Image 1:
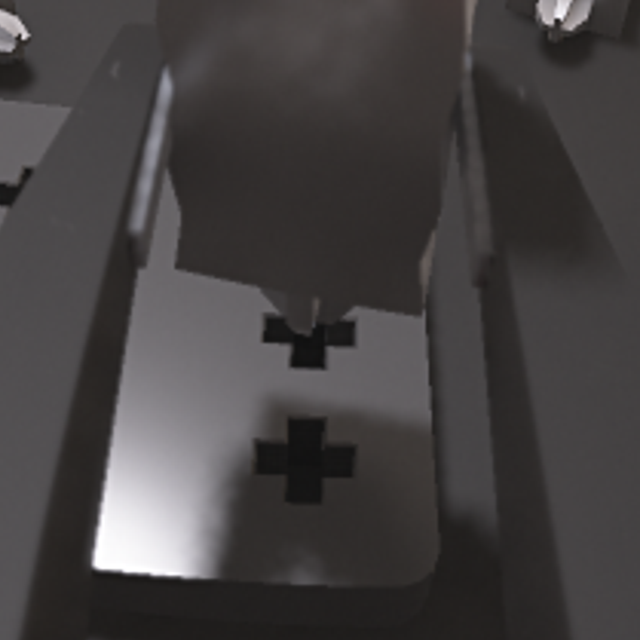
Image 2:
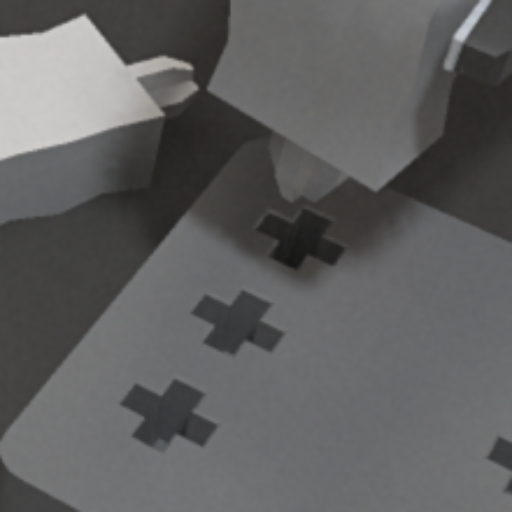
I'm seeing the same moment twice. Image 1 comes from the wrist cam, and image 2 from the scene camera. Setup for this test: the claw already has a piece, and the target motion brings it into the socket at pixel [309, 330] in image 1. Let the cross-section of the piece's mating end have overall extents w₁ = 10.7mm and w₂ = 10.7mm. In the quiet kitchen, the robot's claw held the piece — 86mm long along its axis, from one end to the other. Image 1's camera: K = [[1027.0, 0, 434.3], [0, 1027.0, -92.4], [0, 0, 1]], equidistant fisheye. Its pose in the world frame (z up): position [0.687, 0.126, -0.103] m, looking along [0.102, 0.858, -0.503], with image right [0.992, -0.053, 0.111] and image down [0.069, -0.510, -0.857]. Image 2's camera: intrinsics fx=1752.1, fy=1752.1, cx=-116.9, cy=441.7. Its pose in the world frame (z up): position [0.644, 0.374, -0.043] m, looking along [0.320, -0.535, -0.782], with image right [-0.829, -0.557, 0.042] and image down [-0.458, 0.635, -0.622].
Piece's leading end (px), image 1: [308, 314]
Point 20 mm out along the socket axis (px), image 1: [314, 234]
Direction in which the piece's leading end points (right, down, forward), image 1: [-0.11, 0.86, 0.50]
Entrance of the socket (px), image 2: [237, 320]
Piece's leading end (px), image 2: [299, 188]
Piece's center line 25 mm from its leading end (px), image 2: [347, 36]
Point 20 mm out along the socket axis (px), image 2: [269, 214]
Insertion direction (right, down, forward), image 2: [-0.04, 0.62, 0.78]
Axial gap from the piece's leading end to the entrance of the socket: 17.1 mm
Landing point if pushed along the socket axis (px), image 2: [272, 279]
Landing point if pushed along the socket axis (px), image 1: [305, 392]
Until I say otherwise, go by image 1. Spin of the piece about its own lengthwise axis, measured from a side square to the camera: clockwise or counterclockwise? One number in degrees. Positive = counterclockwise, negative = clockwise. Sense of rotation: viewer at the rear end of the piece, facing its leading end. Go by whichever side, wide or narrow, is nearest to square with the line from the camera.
-9.9
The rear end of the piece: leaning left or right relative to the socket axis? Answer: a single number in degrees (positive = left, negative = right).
0.0
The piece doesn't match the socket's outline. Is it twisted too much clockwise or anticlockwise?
clockwise
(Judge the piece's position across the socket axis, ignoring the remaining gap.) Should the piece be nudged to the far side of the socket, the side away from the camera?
Yes
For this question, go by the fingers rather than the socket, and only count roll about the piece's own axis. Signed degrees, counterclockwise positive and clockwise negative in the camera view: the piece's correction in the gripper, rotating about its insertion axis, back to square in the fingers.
10.0°
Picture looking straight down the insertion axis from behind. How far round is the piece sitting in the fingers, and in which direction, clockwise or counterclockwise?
10.0° clockwise
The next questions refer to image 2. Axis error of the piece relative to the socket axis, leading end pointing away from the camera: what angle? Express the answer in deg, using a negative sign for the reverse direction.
0.0
